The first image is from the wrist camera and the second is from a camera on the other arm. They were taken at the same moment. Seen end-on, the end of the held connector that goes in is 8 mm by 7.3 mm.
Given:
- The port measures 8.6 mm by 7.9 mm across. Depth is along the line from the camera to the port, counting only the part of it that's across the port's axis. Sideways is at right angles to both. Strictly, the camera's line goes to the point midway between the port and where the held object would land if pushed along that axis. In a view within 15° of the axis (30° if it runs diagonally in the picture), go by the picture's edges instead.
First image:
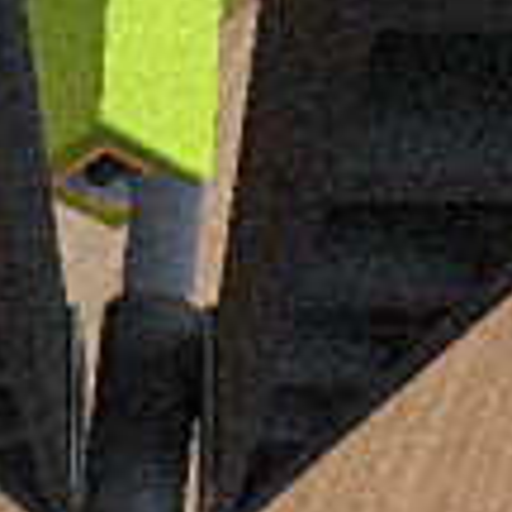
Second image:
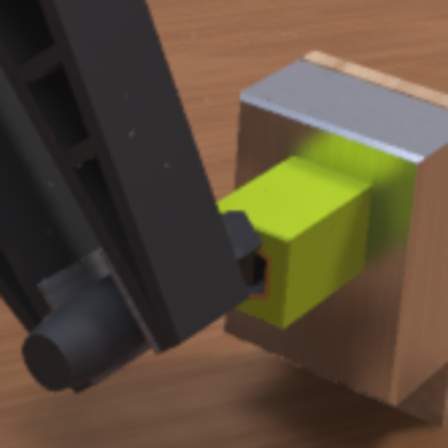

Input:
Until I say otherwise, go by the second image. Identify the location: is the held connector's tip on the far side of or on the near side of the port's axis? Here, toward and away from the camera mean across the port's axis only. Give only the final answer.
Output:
near side
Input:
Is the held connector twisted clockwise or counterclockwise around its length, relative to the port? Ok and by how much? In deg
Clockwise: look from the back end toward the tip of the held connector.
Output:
counterclockwise, 41 deg
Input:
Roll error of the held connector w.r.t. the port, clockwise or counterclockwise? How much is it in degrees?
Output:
counterclockwise, 41 deg
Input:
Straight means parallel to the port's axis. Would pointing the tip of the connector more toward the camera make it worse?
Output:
Yes
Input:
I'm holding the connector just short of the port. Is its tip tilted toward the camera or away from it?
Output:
Toward the camera.
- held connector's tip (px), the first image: (168, 195)
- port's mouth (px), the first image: (109, 181)
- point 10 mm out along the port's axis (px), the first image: (105, 274)
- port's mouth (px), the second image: (244, 269)
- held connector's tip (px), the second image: (239, 233)
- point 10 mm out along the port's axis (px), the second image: (206, 294)
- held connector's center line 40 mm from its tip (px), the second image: (60, 353)
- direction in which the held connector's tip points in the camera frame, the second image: [0.58, -0.37, 0.72]
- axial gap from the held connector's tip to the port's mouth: 0.0041 m
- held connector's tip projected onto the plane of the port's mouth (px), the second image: (255, 224)
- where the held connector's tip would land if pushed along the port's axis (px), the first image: (170, 155)
